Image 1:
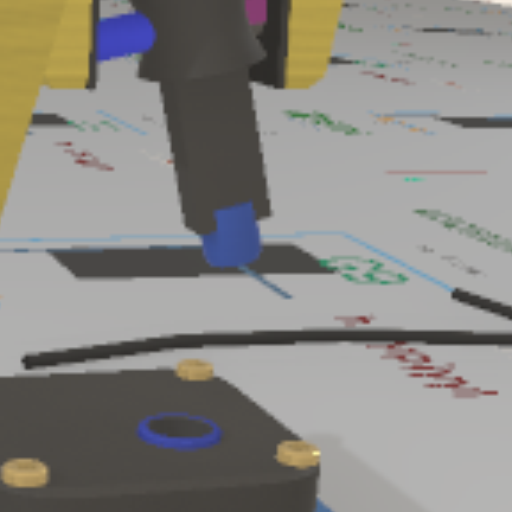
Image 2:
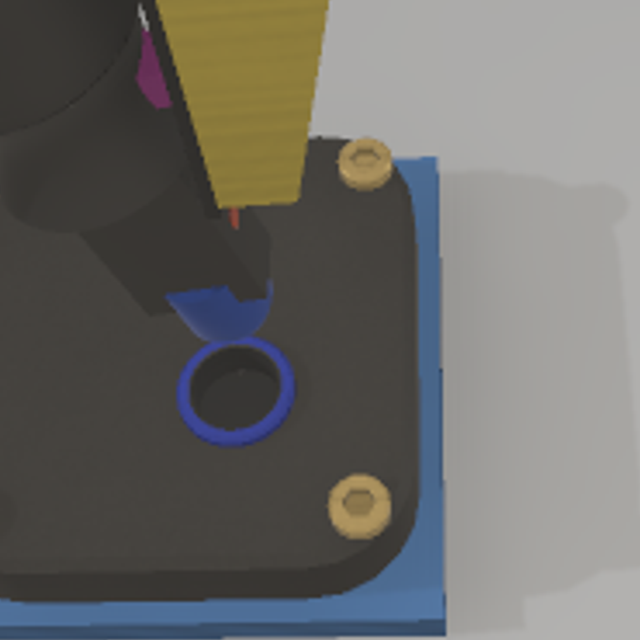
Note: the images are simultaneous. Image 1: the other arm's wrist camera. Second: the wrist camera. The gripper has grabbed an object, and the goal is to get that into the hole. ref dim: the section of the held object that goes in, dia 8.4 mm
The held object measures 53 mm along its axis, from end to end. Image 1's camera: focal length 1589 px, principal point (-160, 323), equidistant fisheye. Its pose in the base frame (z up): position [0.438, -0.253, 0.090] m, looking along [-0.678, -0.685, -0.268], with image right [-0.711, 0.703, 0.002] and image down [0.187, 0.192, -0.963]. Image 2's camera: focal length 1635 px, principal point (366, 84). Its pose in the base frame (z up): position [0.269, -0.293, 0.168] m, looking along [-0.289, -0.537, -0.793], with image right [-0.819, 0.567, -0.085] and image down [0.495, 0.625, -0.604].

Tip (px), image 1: (234, 258)
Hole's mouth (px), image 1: (180, 426)
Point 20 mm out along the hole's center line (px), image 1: (188, 296)
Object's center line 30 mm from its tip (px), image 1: (199, 53)
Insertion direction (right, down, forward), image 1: [0.00, 0.96, 0.27]
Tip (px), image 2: (233, 307)
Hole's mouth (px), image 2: (234, 386)
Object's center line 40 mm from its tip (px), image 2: (28, 39)
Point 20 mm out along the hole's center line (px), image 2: (203, 290)
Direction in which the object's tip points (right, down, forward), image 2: [0.31, 0.58, 0.75]
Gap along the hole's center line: 26.9 mm
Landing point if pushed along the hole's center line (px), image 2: (272, 436)
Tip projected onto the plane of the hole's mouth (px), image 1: (221, 437)

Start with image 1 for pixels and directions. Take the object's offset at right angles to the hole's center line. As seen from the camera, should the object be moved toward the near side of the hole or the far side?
far

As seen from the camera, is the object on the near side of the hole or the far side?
near

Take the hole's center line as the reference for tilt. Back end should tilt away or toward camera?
away

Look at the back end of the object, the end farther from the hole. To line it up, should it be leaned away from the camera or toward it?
Away

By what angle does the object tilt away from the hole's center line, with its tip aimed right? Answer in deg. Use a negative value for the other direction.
+12.2

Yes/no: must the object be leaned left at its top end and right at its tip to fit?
no
